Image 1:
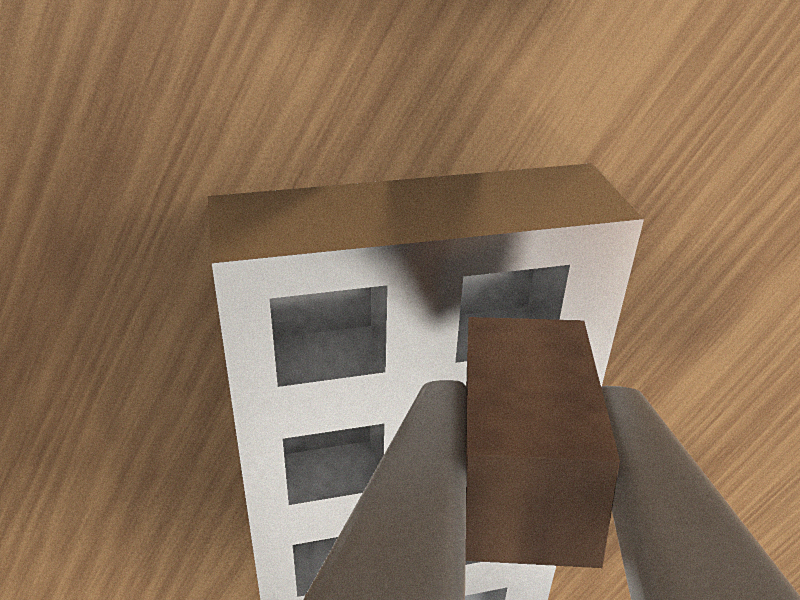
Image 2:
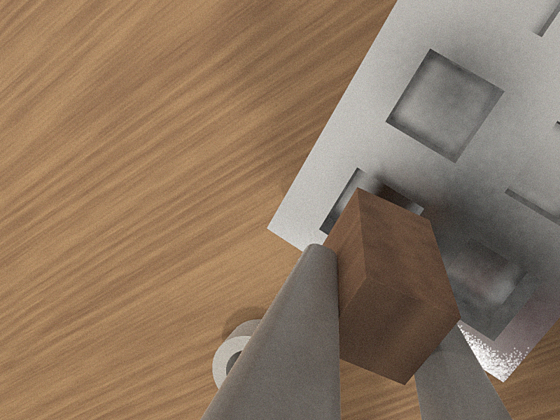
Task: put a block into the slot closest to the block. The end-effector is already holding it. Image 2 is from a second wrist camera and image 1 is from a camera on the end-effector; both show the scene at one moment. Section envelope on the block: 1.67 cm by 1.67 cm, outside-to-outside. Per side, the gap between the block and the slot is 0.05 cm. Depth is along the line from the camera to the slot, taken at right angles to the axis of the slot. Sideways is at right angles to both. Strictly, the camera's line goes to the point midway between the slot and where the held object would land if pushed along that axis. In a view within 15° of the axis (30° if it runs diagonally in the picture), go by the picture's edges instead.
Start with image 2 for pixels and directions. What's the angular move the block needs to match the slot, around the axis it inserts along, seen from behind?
2 degrees clockwise

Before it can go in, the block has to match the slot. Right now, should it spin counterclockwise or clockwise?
clockwise

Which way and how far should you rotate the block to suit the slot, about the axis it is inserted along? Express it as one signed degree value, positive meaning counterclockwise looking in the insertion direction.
-2°

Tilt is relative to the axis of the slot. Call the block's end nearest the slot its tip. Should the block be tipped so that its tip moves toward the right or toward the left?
Its tip should move toward the right.

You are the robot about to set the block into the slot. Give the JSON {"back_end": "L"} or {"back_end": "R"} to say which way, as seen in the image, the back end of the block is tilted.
{"back_end": "R"}

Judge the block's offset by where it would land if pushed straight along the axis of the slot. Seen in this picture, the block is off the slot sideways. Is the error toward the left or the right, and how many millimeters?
Toward the right, 2.2 mm

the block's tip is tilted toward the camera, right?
yes

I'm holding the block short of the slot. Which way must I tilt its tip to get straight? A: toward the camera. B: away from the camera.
B
